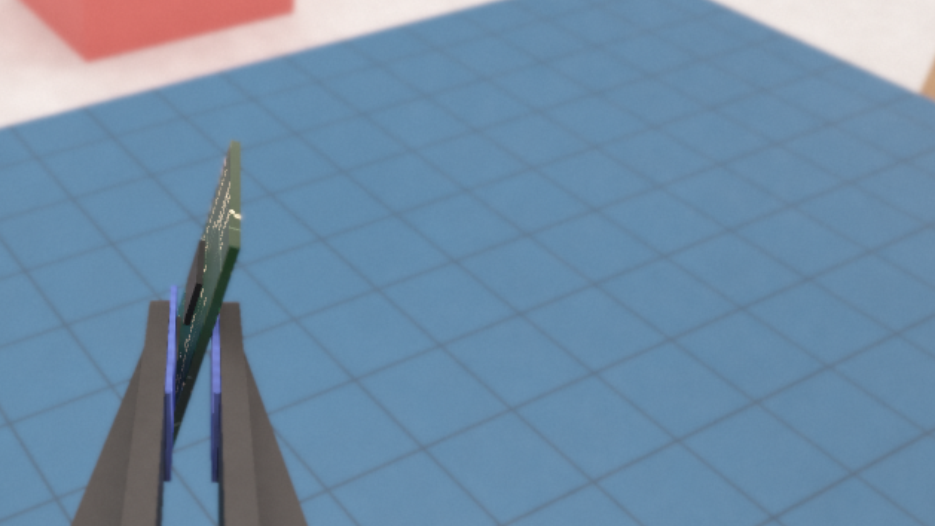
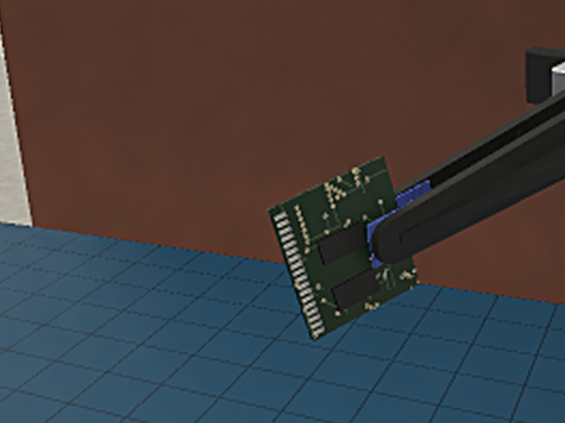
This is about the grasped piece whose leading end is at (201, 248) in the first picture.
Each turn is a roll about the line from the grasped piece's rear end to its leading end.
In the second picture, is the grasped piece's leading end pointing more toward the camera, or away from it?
Toward
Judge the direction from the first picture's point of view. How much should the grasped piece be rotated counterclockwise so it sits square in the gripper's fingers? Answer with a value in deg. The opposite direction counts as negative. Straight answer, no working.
15
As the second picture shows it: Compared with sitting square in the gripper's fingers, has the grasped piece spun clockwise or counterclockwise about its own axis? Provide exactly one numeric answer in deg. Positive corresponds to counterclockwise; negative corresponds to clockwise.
15
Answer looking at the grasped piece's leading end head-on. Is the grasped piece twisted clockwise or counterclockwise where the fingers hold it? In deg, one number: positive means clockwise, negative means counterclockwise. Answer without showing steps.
-15
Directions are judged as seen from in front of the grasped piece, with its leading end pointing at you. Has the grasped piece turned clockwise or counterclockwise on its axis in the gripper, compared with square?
Counterclockwise
